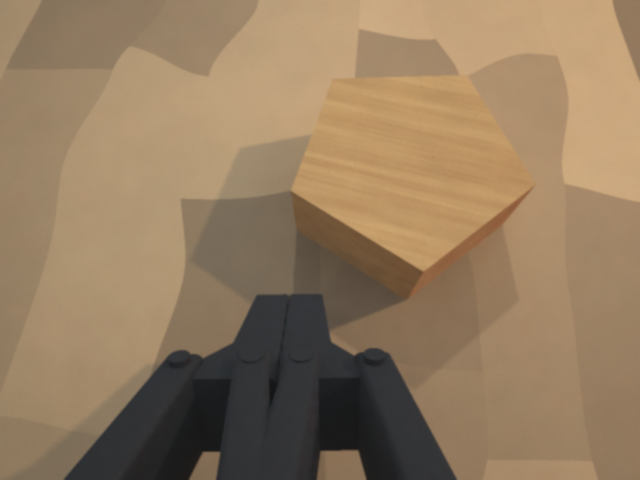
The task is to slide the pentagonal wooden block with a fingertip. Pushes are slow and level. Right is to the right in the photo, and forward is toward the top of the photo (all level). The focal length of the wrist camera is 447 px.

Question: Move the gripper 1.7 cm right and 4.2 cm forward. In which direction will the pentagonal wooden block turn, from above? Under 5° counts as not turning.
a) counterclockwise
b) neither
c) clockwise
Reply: c

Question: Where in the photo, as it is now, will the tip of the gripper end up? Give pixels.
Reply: (346, 196)

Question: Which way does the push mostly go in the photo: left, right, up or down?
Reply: up

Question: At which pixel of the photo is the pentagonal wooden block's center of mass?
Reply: (402, 178)
